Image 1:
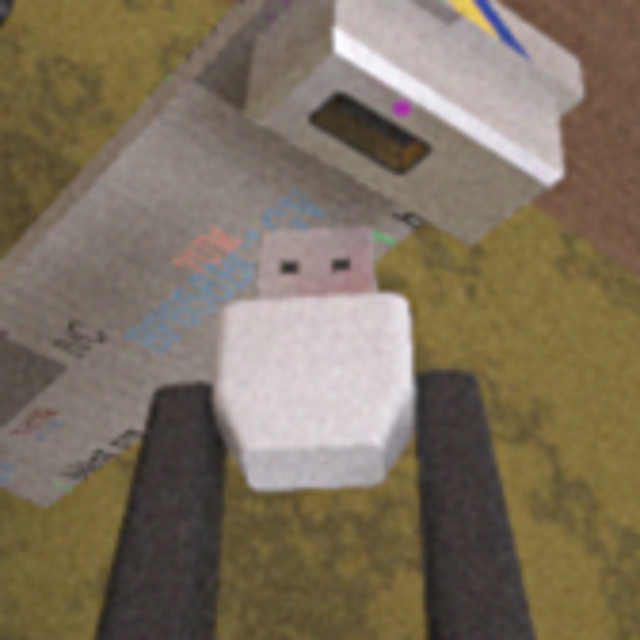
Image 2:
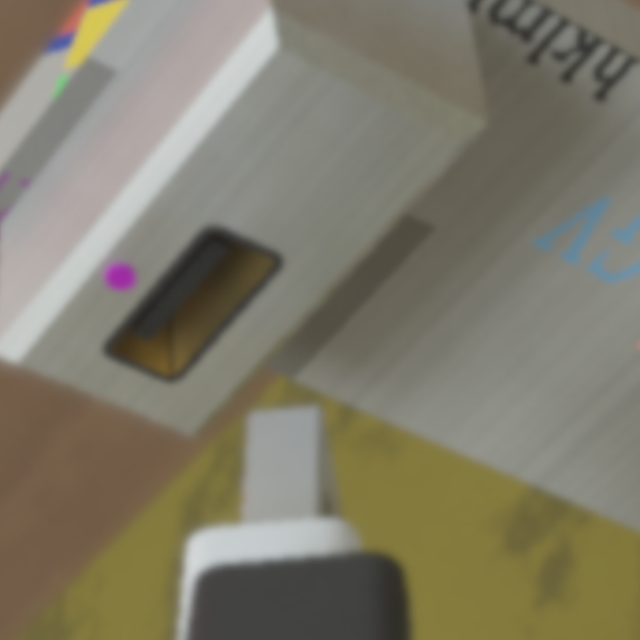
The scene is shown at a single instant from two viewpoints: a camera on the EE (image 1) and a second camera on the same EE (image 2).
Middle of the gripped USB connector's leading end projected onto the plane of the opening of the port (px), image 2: (290, 354)
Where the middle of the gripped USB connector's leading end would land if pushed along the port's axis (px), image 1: (324, 171)
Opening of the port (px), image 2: (191, 306)
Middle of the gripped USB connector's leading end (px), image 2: (299, 475)
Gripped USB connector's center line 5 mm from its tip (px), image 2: (296, 534)
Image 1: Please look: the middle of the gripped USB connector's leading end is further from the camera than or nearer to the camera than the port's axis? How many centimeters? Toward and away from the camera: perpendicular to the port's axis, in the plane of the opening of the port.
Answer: Further, 0.6 cm
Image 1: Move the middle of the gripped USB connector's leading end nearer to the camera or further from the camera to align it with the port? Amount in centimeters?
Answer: Nearer, 0.6 cm
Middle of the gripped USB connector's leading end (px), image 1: (317, 242)
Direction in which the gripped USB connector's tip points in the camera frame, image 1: [-0.01, -0.64, 0.77]
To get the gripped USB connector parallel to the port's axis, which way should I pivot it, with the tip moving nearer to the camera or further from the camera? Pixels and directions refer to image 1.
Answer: Nearer
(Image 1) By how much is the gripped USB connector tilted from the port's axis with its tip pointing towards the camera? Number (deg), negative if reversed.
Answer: -4
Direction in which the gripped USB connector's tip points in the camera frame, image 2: [-0.01, -0.64, 0.77]
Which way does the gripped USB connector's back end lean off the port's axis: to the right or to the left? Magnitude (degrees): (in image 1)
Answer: Right, 3°
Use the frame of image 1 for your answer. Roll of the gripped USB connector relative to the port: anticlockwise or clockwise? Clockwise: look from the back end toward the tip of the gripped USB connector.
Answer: Anticlockwise
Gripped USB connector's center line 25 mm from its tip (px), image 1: (314, 432)
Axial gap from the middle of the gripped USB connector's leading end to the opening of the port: 1.1 cm
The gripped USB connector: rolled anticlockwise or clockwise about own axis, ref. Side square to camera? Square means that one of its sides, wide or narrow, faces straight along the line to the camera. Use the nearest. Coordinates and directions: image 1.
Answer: Anticlockwise
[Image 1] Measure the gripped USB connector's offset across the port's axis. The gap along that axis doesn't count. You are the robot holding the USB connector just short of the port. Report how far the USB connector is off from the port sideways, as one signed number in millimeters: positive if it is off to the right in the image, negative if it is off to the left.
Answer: -5 mm
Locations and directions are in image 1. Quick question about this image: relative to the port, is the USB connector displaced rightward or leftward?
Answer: It's displaced leftward.
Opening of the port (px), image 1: (370, 134)
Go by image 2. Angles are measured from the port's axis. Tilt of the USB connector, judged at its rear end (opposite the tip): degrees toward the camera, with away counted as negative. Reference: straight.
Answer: 3°
